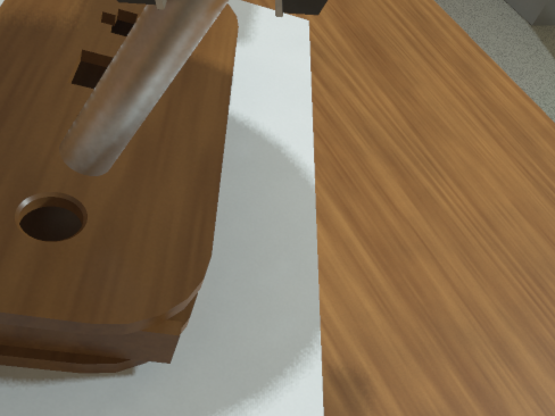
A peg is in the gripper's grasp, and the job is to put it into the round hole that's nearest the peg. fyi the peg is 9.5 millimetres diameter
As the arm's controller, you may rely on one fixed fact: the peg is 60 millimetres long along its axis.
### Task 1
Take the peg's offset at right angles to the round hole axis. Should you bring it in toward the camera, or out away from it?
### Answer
In toward the camera

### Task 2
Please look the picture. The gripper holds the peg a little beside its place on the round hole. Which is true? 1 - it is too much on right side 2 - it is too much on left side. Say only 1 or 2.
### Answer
1

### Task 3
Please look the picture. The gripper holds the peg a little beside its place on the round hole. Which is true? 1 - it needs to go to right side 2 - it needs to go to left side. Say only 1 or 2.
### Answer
2

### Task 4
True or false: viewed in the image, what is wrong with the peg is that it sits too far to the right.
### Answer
True

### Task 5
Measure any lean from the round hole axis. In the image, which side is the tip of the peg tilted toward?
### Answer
Left

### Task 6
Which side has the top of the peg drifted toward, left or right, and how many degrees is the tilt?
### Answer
Right, 17°
